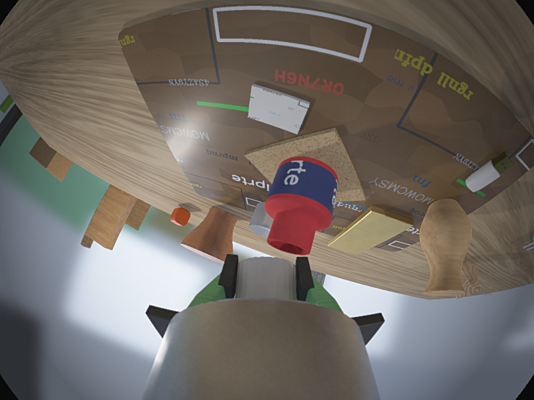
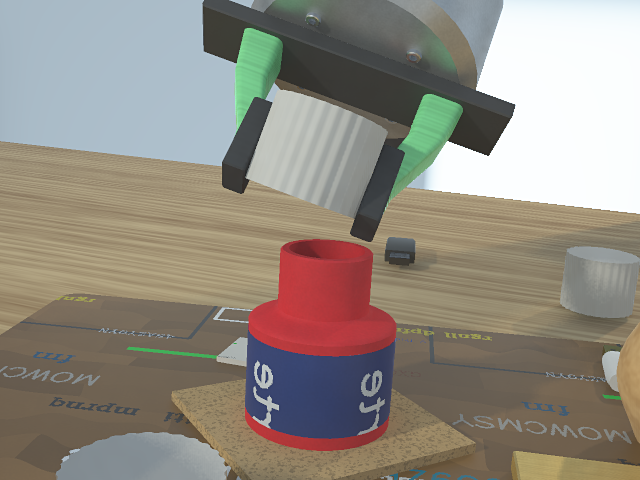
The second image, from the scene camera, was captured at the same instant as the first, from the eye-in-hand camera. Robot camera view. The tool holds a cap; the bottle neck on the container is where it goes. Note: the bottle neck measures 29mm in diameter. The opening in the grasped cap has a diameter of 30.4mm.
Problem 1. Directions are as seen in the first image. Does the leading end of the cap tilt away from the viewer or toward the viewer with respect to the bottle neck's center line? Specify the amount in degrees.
12° away
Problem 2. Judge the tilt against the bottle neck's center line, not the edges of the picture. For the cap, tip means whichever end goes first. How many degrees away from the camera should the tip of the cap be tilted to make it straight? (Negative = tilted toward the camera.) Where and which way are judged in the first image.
-12°
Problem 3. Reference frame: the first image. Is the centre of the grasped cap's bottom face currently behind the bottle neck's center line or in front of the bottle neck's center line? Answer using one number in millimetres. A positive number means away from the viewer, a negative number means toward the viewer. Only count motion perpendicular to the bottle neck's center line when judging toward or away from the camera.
1.0
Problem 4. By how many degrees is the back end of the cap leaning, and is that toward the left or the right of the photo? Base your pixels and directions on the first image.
16°, toward the right.
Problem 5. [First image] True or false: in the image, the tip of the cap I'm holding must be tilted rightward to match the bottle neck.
True
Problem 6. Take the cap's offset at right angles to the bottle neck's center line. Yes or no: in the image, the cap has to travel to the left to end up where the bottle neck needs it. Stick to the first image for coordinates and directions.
No
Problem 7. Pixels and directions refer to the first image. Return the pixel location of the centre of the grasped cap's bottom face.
(266,266)
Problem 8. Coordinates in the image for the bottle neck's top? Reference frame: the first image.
(287,248)
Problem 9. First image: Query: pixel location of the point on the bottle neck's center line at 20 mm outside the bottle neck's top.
(278,277)
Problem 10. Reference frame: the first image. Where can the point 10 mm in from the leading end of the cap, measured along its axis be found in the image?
(266,282)
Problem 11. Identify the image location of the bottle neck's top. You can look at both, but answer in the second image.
(327,249)
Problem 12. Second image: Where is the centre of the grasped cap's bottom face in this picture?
(300,198)
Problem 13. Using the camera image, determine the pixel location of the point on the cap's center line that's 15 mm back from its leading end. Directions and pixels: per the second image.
(317,152)
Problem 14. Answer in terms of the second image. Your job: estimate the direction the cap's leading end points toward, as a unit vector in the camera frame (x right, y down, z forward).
[-0.35, 0.94, 0.05]
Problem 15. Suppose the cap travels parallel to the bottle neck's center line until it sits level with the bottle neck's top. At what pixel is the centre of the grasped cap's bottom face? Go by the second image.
(297,247)
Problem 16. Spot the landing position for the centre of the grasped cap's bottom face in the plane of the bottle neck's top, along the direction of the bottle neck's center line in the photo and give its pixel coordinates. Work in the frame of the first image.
(274,244)
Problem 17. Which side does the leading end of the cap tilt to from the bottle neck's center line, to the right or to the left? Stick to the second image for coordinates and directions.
Left
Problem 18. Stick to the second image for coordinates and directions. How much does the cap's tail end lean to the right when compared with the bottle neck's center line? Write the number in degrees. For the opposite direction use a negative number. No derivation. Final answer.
17
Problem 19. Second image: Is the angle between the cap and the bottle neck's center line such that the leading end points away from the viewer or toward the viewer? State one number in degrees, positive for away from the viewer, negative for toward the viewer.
-10
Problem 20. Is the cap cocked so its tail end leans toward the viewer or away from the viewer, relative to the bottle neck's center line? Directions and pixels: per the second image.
Away
